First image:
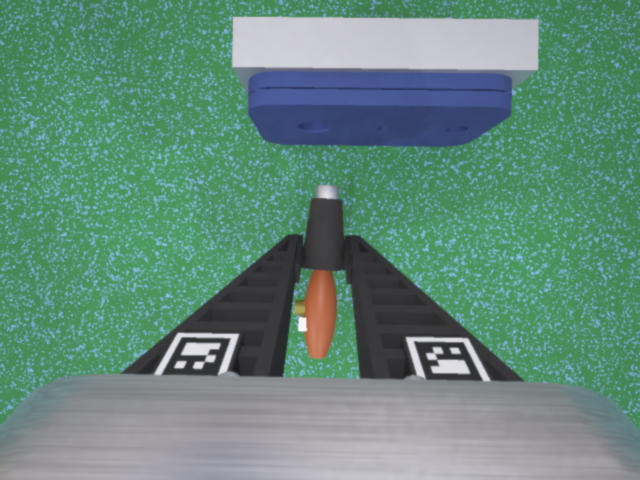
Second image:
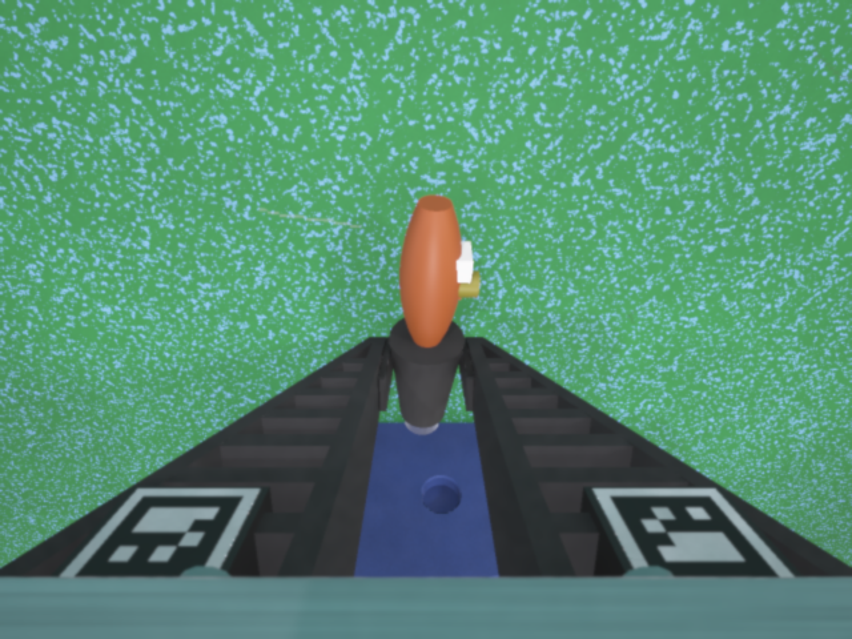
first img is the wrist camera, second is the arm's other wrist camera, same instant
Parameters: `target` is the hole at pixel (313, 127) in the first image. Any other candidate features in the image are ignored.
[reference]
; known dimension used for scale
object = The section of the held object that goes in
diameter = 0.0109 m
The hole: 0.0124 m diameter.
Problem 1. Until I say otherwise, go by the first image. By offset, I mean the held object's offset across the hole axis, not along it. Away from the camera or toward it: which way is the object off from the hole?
away
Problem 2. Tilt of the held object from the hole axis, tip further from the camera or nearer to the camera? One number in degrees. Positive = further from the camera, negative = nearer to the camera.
-1
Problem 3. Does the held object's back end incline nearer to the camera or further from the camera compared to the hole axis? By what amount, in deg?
1 deg further
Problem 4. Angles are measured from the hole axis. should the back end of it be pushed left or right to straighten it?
right
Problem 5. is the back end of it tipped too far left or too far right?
left
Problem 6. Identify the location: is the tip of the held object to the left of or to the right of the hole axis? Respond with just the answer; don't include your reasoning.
right
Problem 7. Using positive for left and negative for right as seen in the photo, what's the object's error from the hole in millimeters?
-6.4 mm
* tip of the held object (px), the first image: (327, 186)
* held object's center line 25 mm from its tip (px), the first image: (324, 242)
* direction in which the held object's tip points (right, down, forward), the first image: [0.06, -1.00, -0.02]
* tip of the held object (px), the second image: (421, 421)
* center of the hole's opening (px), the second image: (441, 494)
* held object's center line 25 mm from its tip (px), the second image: (425, 366)
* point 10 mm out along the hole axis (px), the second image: (441, 478)
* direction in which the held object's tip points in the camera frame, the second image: [-0.04, 0.75, 0.66]
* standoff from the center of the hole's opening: 22.1 mm
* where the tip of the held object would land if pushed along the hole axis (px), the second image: (422, 459)
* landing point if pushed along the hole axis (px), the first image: (328, 136)
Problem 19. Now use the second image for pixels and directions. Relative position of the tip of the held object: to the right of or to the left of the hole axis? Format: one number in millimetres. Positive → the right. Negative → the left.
-6.5
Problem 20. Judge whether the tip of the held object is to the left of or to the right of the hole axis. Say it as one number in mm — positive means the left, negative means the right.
6.5
